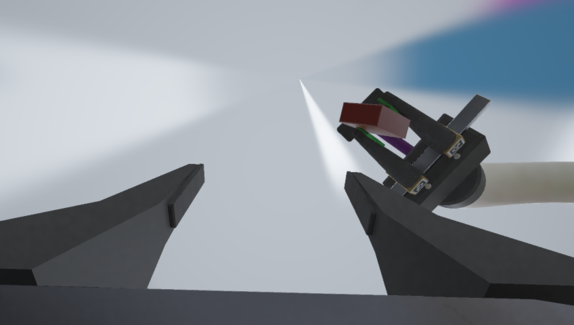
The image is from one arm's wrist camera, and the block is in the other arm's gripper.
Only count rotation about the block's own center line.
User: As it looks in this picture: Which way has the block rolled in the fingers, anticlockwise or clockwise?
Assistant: Anticlockwise
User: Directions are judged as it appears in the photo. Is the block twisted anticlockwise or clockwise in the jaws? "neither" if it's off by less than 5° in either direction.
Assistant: Anticlockwise
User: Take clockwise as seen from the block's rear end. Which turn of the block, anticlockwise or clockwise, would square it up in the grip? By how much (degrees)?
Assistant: Anticlockwise, 25°
